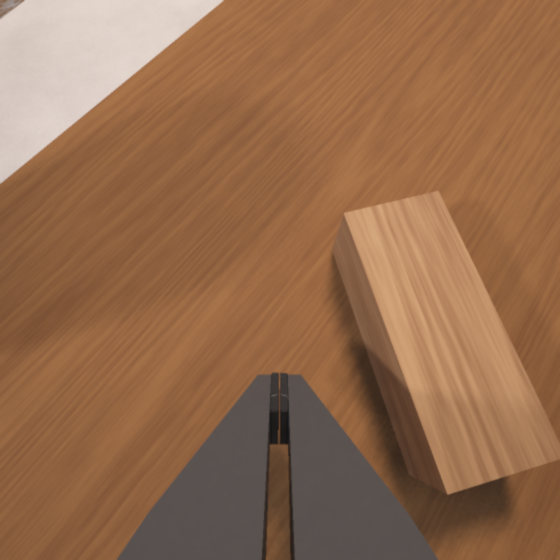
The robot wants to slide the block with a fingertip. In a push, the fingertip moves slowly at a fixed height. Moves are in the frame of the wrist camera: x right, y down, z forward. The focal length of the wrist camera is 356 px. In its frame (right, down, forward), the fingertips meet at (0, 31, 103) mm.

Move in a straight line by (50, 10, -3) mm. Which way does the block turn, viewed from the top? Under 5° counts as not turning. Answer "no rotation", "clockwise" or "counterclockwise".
counterclockwise

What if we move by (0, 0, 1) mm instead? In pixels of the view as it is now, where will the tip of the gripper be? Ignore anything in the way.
(279, 387)
